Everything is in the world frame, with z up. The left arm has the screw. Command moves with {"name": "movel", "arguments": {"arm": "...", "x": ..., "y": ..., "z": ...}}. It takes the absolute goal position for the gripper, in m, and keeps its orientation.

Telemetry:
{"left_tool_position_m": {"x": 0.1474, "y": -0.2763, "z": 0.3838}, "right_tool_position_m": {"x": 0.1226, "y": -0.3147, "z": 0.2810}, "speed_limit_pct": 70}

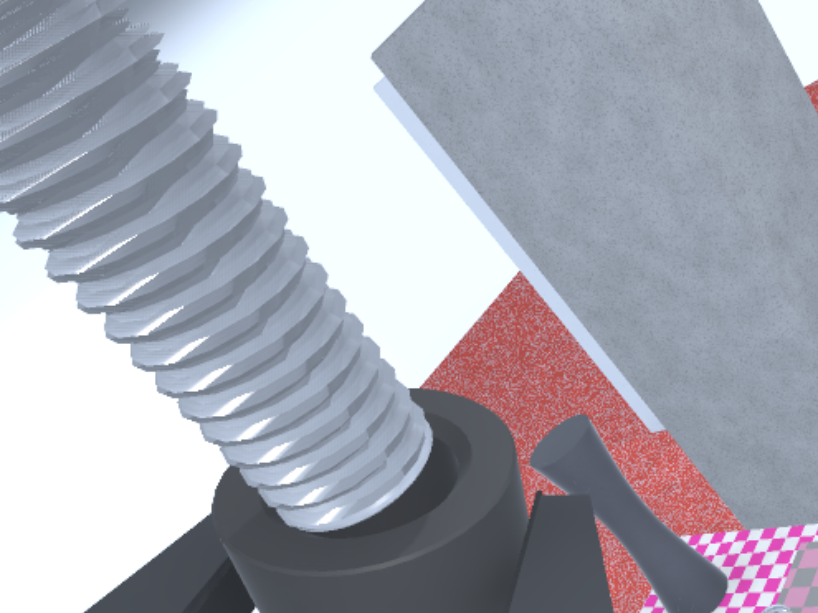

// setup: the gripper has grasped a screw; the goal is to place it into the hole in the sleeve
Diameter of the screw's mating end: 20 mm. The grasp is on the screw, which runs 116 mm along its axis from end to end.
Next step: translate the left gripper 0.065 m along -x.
{"name": "movel", "arguments": {"arm": "left", "x": 0.0824, "y": -0.2763, "z": 0.3838}}
